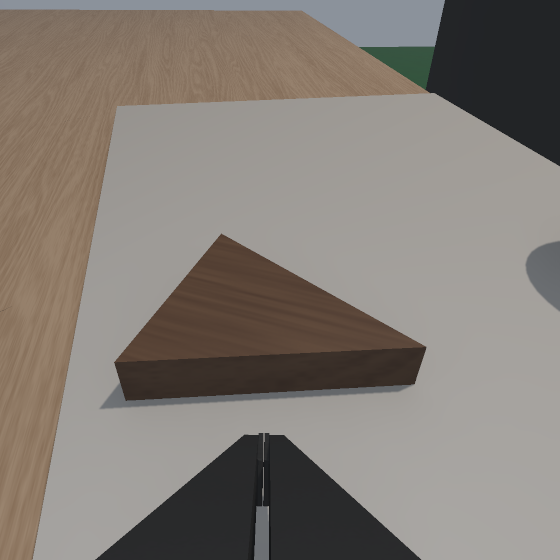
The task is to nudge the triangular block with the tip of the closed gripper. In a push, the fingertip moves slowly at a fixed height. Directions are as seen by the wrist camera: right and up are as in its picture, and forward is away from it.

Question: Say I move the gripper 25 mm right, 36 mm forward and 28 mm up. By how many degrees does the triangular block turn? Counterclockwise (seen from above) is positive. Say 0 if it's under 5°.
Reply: 23

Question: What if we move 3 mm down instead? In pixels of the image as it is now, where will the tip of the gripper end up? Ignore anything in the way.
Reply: (263, 463)

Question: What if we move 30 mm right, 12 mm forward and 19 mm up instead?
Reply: (371, 368)
